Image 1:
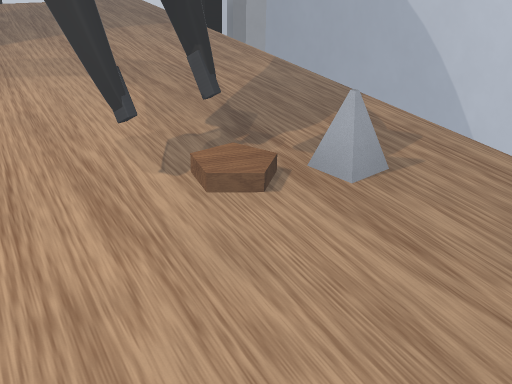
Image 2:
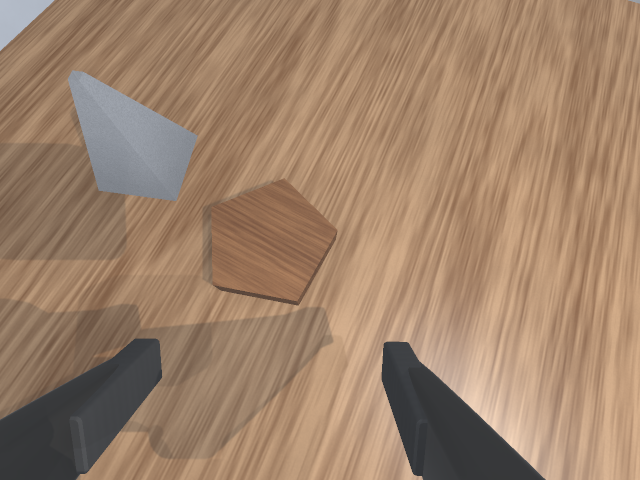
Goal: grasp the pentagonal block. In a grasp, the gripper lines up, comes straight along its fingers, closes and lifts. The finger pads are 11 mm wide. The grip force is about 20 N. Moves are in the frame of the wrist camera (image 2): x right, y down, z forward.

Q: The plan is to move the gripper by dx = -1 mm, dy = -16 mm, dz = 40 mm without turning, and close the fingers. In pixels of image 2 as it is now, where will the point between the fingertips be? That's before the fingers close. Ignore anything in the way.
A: [283, 288]

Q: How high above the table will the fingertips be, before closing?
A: 8 mm

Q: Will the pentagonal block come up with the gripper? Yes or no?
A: Yes
